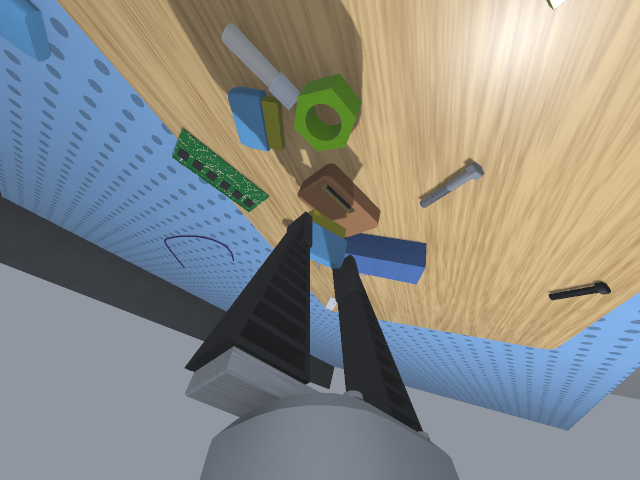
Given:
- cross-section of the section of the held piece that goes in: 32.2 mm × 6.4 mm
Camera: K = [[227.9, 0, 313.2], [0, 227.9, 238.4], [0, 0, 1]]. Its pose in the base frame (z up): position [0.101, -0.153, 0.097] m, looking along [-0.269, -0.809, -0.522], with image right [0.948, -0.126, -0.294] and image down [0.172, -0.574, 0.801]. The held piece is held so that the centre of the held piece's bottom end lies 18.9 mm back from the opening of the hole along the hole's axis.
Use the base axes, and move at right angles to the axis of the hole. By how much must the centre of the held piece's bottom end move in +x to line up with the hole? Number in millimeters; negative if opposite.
3

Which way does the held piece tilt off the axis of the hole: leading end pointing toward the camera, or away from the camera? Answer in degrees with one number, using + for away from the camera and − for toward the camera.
-10

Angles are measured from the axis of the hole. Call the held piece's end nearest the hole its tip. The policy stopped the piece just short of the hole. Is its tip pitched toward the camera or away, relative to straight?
Its tip is pitched toward the camera.

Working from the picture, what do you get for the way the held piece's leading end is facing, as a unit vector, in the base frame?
[-0.04, 0.20, -0.98]

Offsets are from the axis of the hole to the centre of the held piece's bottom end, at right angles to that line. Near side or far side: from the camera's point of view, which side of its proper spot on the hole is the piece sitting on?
Far side

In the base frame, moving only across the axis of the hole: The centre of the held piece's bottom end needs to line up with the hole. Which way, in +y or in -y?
+y

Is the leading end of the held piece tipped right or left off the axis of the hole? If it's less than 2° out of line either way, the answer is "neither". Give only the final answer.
Left

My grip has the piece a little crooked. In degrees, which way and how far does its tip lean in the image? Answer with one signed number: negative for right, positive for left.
5°

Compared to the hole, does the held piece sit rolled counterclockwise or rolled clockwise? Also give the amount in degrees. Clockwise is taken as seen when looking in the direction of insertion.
Clockwise, 1°

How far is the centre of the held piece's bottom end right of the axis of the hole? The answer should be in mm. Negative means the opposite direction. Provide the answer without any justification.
-2

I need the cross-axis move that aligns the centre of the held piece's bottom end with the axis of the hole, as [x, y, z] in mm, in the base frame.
[3.2, 2.9, 0.0]

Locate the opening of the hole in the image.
[338, 199]

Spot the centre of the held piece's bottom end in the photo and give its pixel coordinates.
[328, 220]

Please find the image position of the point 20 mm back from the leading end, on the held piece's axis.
[322, 245]

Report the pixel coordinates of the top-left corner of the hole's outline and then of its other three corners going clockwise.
[320, 187], [326, 183], [355, 210], [349, 213]

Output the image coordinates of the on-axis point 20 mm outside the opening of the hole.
[331, 219]

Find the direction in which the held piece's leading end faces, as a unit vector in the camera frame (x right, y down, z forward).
[0.22, -0.91, 0.36]

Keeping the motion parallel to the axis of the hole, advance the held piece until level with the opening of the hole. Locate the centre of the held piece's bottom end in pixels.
[334, 201]
